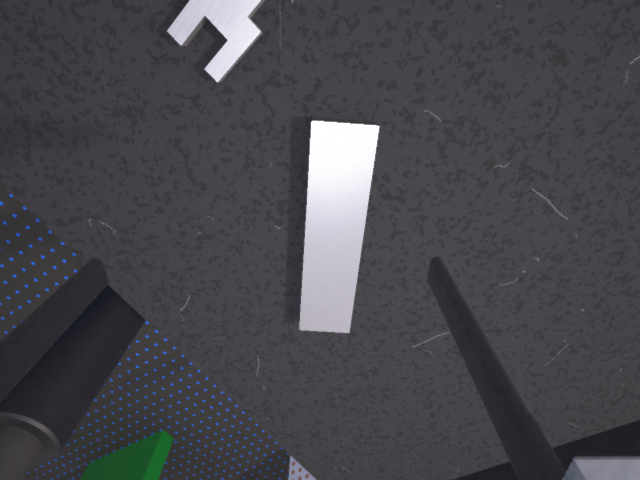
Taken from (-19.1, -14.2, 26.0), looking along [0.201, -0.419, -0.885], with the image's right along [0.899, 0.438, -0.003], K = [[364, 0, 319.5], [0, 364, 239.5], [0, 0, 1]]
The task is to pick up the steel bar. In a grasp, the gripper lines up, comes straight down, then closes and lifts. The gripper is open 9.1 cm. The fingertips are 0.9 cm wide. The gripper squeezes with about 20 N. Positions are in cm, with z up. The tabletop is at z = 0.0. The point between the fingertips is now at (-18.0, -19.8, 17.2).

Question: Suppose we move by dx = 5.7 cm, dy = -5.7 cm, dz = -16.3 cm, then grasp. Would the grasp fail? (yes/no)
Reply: no
